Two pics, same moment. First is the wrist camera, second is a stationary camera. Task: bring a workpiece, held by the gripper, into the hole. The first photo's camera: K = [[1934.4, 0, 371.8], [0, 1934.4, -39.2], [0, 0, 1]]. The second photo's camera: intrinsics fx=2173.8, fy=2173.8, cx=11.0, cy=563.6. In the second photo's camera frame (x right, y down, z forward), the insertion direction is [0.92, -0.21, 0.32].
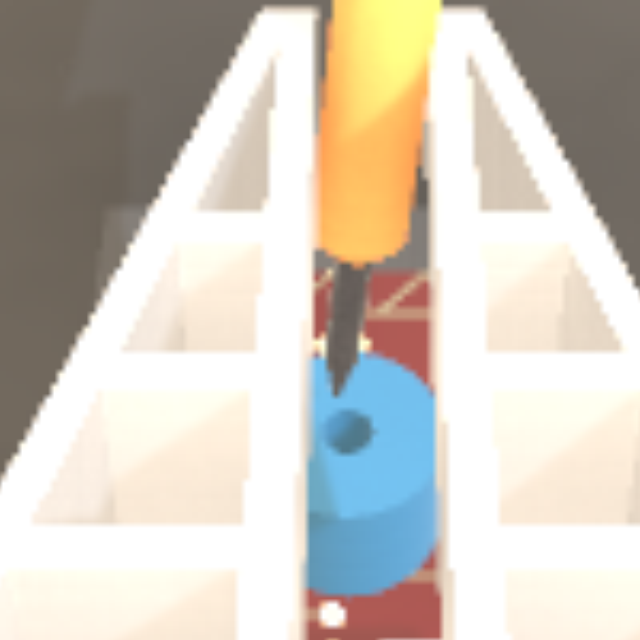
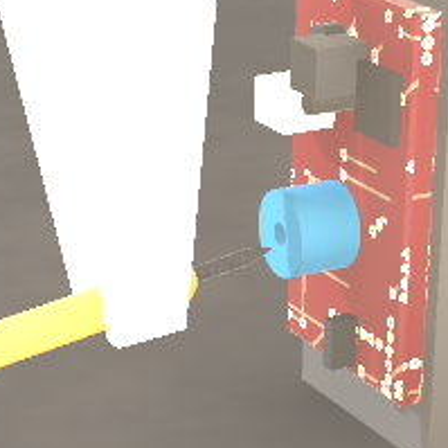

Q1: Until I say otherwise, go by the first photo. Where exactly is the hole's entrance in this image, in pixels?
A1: [347, 431]
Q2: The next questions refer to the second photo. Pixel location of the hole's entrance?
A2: [279, 234]
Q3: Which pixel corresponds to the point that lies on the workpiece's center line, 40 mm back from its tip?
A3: [20, 336]
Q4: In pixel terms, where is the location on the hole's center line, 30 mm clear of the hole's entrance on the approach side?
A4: [95, 267]
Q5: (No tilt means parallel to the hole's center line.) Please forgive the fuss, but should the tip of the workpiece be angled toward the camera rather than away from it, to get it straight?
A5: No
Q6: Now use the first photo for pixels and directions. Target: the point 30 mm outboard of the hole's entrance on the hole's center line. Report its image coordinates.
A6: [343, 126]
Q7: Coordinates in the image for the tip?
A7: [336, 395]
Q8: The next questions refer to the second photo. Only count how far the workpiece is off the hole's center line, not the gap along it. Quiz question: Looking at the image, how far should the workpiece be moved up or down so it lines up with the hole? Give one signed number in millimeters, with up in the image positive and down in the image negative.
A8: +1.8 mm
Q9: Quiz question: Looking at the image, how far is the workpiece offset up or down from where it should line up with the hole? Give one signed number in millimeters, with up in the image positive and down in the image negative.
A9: -1.8 mm
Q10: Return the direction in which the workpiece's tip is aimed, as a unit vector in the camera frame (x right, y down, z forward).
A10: [0.93, -0.34, 0.13]
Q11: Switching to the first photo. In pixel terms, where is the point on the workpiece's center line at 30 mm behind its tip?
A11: [384, 20]
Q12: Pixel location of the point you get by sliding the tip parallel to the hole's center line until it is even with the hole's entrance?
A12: [336, 411]
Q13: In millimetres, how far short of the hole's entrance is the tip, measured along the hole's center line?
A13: 1.8 mm
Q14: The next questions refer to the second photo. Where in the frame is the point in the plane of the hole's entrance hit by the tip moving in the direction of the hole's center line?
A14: [282, 246]
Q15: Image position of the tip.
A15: [271, 248]
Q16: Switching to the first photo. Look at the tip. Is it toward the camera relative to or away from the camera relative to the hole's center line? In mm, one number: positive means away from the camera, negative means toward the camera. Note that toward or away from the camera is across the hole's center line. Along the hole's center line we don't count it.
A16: 1.7
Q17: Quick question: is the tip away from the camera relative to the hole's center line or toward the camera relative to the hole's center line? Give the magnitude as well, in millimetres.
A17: away, 1.7 mm
